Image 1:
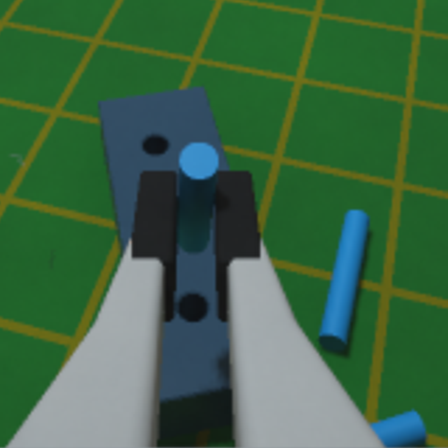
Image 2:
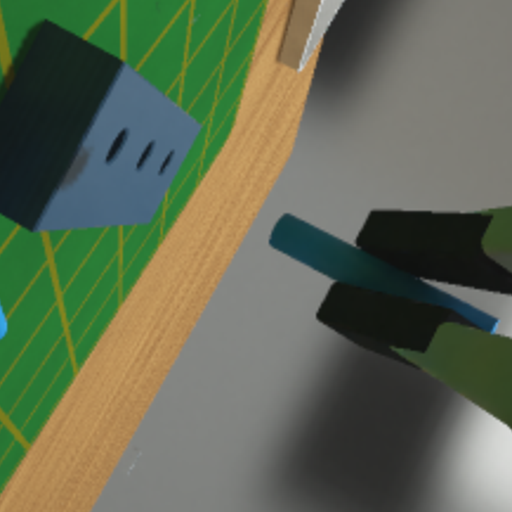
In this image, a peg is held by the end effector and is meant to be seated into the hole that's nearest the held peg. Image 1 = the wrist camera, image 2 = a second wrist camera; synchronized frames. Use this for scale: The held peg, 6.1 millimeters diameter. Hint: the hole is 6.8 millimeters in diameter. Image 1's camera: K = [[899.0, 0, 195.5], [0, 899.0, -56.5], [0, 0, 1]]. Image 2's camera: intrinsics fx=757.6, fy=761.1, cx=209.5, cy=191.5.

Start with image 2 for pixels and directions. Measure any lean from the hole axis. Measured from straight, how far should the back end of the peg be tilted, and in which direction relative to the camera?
19°, away from the camera

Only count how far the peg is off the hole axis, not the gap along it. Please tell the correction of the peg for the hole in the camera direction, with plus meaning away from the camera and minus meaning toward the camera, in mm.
+6.9 mm

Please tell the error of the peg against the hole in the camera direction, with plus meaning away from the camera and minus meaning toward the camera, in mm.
-6.9 mm

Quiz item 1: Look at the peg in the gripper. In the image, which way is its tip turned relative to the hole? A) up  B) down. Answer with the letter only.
B

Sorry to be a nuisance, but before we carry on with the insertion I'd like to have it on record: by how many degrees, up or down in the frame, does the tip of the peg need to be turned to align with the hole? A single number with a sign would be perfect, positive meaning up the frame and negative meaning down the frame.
+2°
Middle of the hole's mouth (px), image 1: (193, 306)
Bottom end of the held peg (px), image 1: (193, 237)
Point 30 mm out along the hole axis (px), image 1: (193, 215)
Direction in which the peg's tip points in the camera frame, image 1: [-0.03, 0.60, 0.80]
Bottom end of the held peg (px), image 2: (279, 229)
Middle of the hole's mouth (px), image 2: (117, 146)
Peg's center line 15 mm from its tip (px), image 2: (361, 272)
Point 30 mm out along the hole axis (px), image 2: (265, 229)
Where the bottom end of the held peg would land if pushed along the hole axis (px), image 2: (111, 136)
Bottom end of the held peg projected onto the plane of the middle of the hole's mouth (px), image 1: (193, 336)
